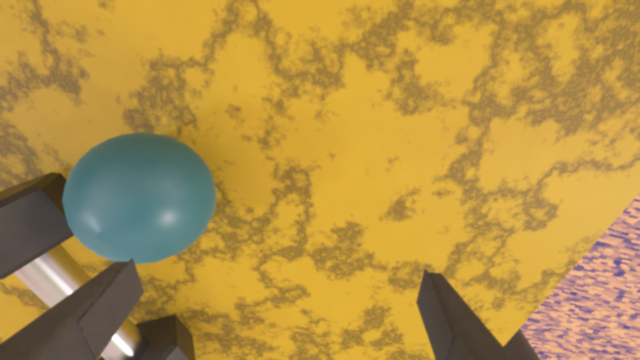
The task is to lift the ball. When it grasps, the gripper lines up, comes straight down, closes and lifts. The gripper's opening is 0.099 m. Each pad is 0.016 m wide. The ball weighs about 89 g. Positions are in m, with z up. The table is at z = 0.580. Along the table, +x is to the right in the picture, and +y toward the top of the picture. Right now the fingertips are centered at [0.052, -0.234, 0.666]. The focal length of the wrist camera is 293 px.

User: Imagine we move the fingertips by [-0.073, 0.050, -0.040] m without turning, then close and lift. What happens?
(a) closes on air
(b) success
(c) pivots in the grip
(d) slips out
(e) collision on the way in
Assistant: a
